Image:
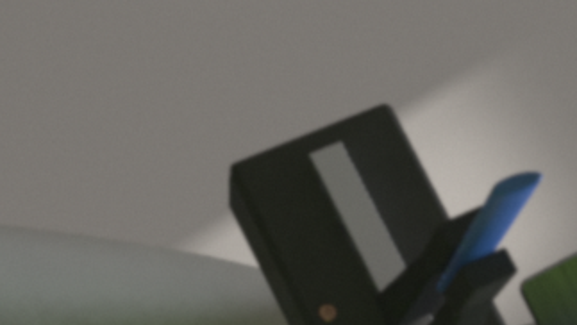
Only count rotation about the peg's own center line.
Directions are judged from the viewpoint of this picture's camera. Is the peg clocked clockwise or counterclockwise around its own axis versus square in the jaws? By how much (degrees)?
clockwise, 6°
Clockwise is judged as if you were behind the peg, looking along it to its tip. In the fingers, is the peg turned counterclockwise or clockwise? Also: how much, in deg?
counterclockwise, 6°
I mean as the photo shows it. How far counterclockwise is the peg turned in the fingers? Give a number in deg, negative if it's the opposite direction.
-6
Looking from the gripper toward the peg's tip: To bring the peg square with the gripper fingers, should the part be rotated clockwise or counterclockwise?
clockwise
